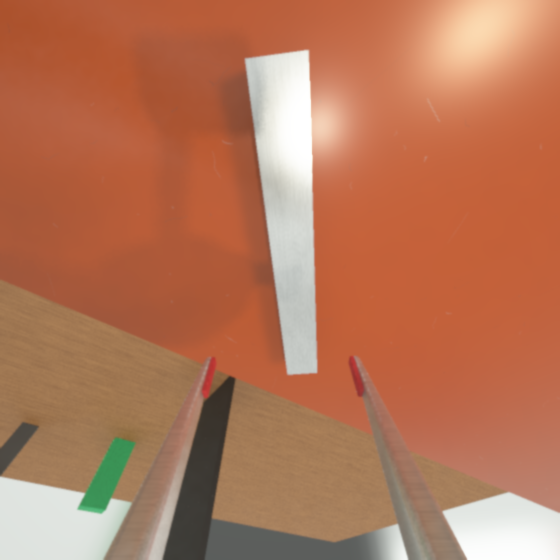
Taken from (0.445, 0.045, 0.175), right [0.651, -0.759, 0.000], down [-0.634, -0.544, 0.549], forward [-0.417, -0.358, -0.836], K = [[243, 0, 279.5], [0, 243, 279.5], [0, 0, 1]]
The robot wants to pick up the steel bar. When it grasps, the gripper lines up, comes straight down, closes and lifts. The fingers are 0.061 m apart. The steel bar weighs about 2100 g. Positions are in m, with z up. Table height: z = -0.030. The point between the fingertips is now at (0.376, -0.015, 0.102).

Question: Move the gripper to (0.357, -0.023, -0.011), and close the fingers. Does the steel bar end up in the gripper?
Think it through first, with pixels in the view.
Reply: Open fingertips: (239, 270) and (307, 269)
Their height above the table: 0.019 m
Way in: a finger hits the steel bar at (310, 273).
Answer: No.

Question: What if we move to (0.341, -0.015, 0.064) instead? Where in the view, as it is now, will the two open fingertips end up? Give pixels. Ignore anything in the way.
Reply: (198, 339) and (292, 338)

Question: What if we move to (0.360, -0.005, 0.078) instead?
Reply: (193, 330) and (303, 329)
